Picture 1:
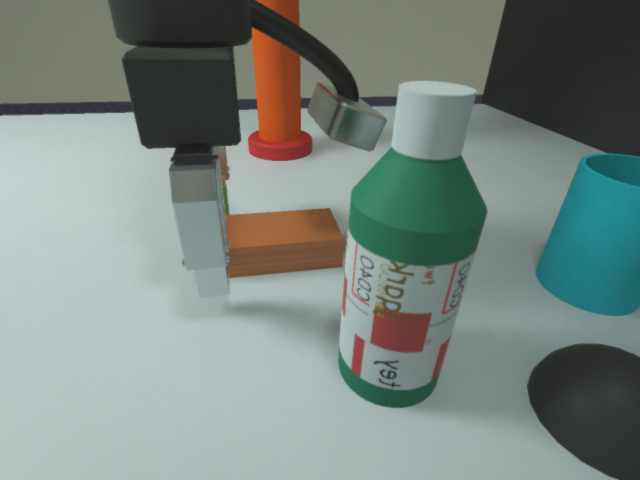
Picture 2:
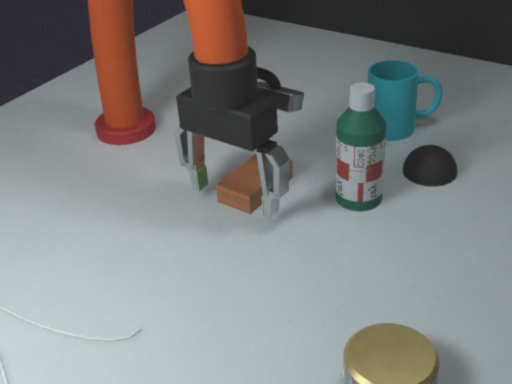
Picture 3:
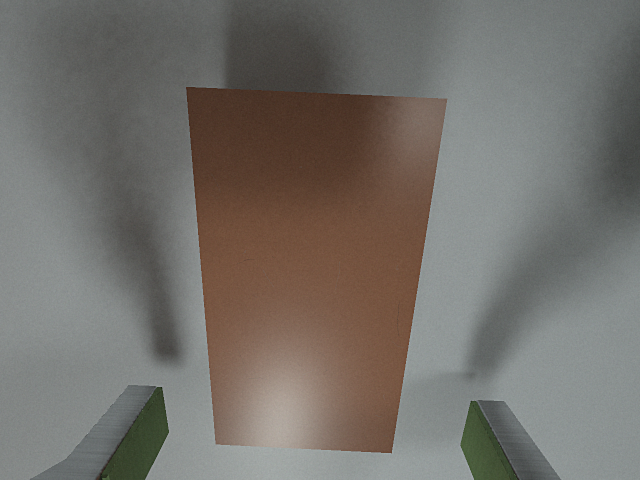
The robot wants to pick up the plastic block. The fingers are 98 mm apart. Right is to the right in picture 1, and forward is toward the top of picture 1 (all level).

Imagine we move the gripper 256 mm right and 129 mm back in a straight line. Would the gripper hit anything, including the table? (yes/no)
yes
